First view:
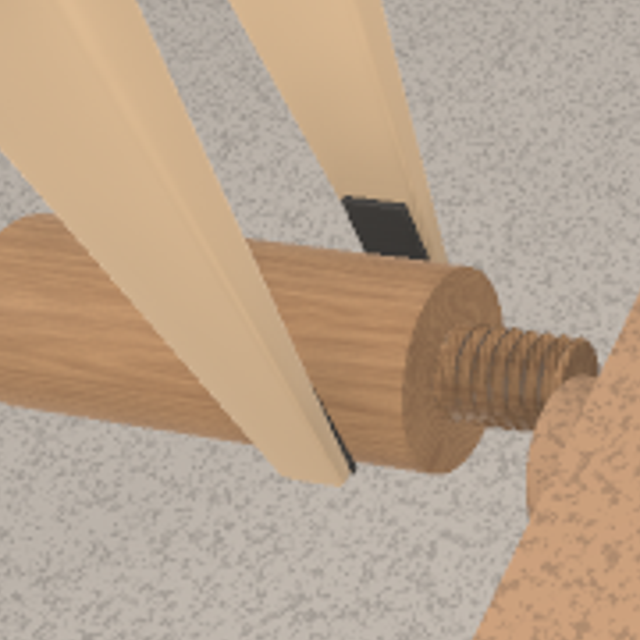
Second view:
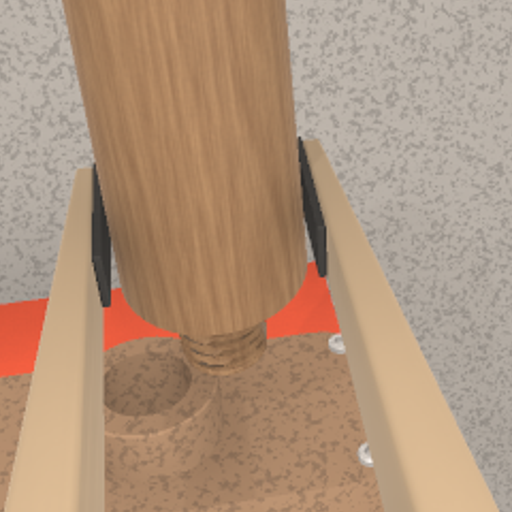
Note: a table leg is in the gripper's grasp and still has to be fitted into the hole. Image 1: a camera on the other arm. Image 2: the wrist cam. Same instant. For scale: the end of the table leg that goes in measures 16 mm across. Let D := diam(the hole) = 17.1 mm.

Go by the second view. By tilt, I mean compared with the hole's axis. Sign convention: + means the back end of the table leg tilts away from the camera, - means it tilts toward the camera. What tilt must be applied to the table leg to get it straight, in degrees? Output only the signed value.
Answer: +6.9
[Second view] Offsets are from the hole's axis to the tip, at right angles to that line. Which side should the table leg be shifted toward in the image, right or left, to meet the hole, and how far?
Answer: Left, 15.4 mm
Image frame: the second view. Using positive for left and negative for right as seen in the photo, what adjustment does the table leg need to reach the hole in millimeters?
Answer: +15.4 mm
